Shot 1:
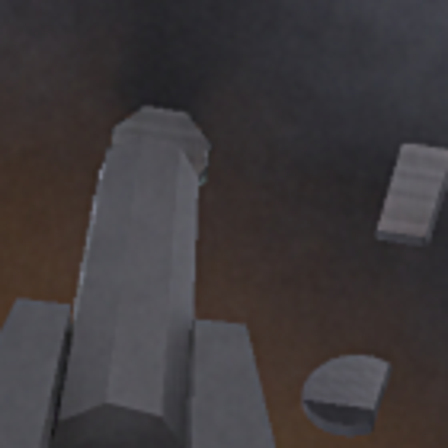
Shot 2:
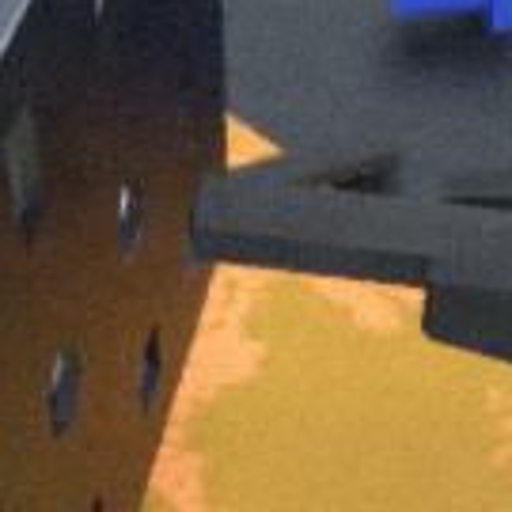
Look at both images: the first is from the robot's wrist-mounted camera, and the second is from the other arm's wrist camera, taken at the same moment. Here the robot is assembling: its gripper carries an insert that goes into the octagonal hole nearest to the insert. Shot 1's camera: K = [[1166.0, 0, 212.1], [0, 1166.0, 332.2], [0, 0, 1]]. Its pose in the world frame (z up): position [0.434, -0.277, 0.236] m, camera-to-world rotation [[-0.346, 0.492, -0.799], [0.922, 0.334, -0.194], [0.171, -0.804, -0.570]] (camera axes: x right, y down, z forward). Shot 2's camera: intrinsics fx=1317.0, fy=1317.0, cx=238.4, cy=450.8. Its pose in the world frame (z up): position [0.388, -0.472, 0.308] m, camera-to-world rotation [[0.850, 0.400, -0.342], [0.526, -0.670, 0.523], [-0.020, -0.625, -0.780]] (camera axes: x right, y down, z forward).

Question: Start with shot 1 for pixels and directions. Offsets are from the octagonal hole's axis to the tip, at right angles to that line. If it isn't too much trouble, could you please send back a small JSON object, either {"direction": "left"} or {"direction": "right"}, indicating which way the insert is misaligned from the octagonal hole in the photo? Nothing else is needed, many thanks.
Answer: {"direction": "left"}
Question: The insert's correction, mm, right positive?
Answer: 1.3 mm
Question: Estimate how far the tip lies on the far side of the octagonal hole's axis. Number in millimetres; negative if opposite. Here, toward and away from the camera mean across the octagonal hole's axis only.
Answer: -2.2
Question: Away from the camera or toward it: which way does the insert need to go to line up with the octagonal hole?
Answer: away
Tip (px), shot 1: (147, 181)
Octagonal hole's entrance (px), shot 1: (158, 155)
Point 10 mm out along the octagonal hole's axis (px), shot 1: (155, 185)
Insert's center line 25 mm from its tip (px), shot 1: (137, 270)
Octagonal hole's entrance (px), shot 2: (132, 213)
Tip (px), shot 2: (201, 218)
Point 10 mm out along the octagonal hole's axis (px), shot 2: (186, 219)
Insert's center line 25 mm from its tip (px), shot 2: (342, 235)
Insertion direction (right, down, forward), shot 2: [-0.98, -0.15, 0.14]
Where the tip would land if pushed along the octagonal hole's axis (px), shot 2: (129, 209)
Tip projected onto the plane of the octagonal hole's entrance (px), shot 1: (152, 142)
